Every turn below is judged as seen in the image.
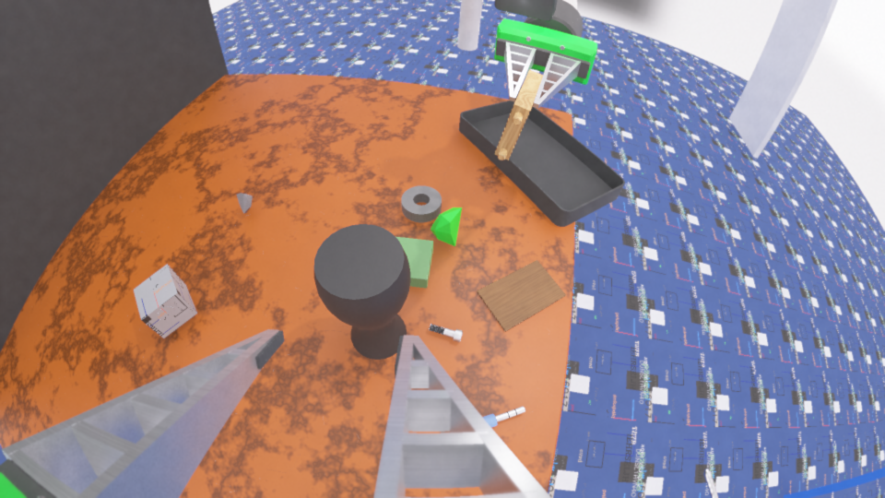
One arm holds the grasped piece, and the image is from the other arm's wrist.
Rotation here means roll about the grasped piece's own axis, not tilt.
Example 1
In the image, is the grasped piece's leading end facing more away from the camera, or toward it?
Toward

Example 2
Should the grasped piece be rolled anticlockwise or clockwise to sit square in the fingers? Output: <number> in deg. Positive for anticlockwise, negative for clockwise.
9
